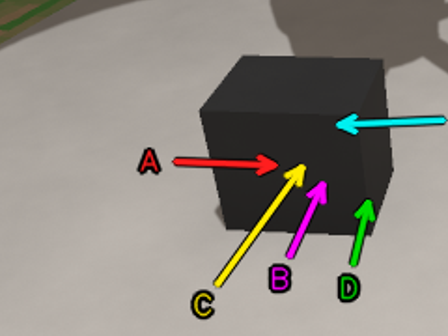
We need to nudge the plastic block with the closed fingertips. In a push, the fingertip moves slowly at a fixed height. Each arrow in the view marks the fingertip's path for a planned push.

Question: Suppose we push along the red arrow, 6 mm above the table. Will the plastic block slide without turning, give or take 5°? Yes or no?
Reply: No
